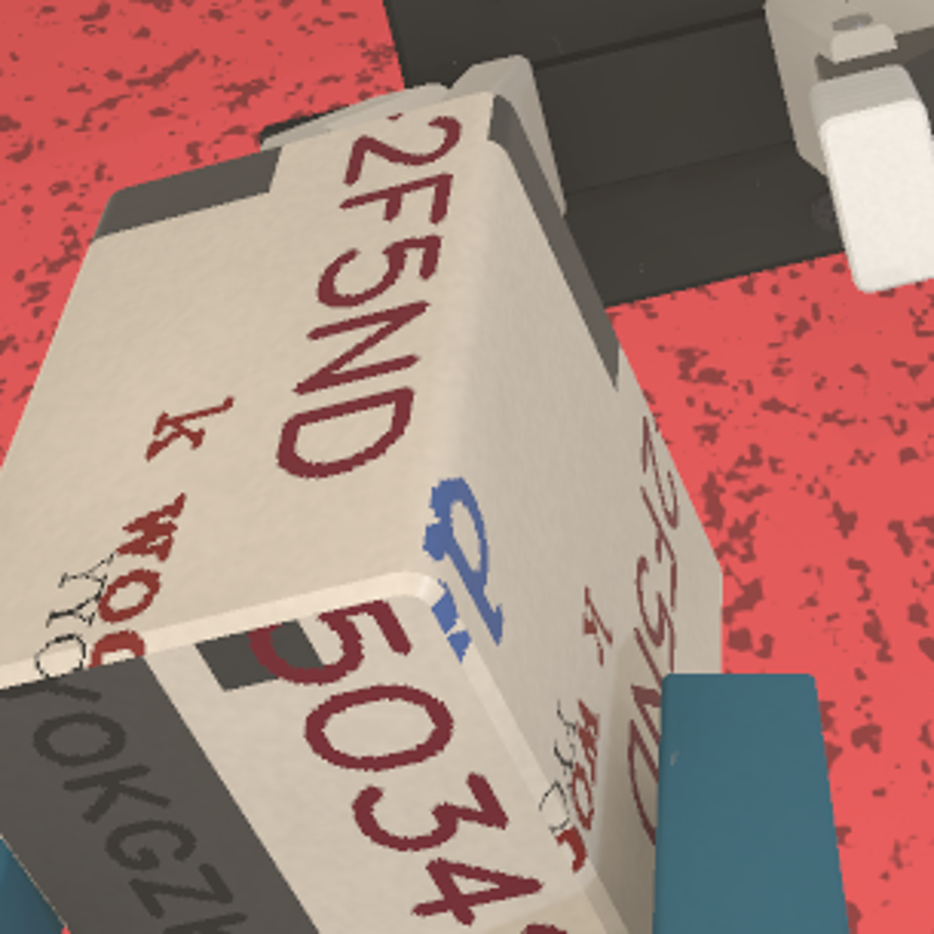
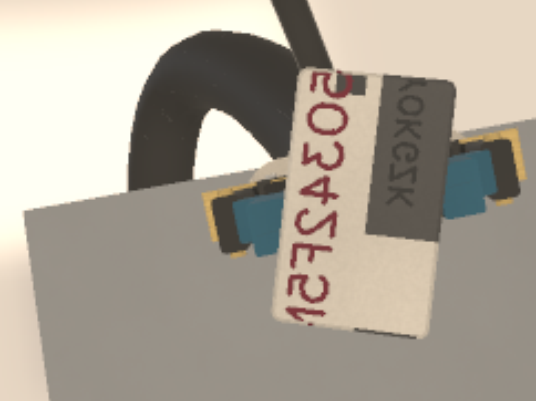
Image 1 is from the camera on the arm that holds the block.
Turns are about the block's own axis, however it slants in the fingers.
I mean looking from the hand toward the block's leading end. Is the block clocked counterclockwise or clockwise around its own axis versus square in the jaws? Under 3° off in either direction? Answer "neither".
counterclockwise
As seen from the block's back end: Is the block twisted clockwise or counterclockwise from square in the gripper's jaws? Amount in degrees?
counterclockwise, 18°
